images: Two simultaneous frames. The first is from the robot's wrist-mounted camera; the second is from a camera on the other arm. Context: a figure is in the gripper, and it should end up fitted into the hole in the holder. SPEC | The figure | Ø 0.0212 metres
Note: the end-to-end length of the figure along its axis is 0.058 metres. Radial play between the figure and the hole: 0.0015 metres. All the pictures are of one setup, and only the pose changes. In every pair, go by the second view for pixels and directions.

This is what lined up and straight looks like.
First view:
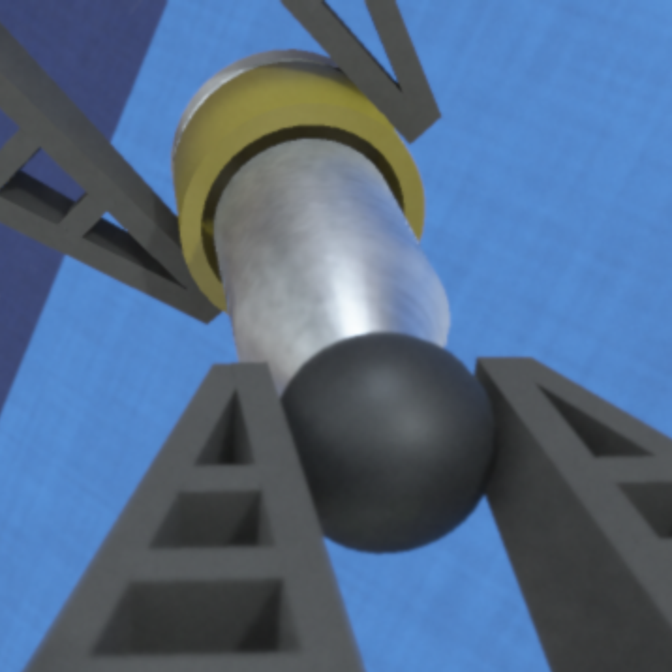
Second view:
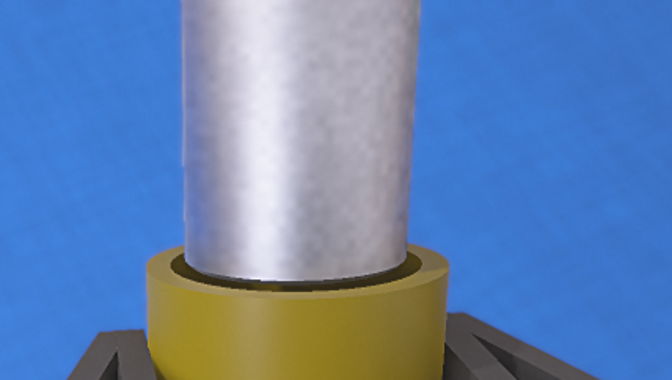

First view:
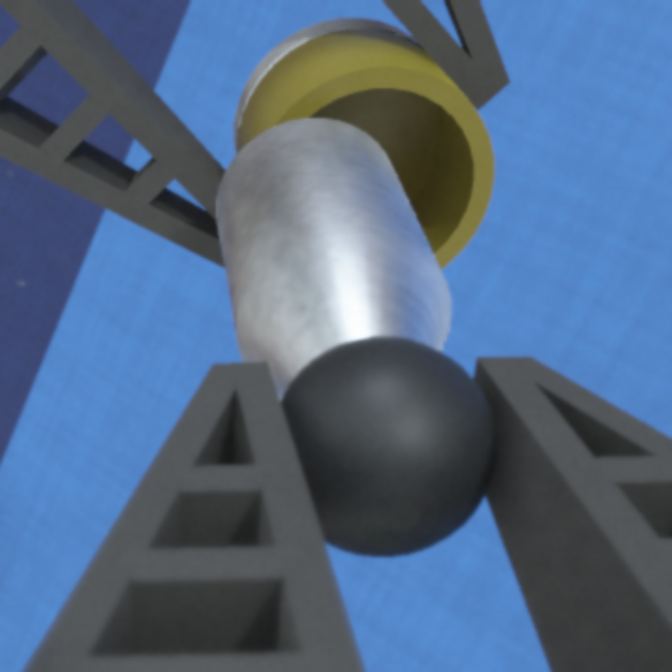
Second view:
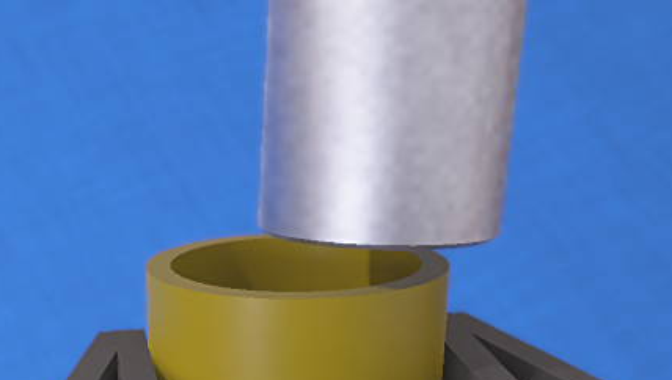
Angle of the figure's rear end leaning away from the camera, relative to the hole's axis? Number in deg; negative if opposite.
3
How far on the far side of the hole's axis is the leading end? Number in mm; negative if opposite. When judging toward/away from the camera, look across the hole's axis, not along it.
-4.1
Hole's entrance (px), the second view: [292, 261]
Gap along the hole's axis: 3.6 mm

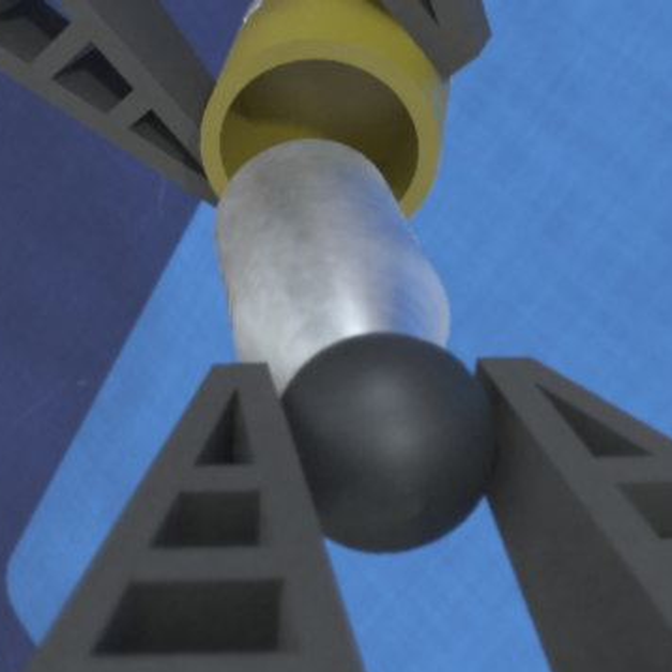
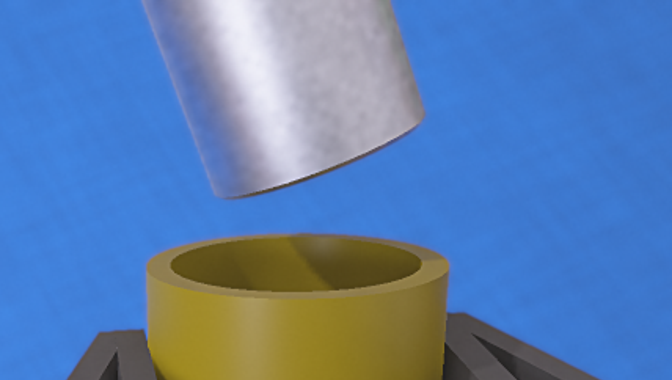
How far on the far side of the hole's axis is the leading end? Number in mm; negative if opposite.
3.6
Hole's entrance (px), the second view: [292, 261]
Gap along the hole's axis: 9.5 mm

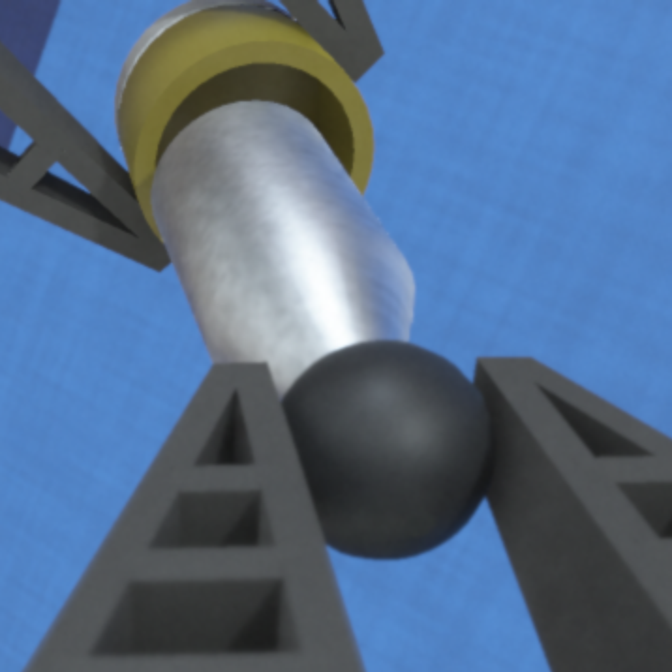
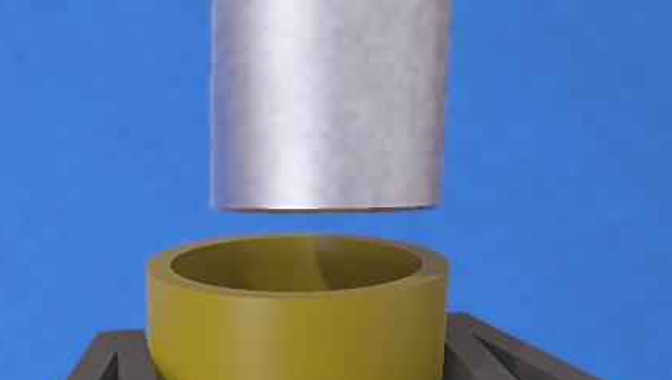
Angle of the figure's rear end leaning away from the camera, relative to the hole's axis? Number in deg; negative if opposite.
8
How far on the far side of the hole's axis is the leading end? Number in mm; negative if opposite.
-1.1
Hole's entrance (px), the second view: [292, 261]
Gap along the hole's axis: 5.3 mm
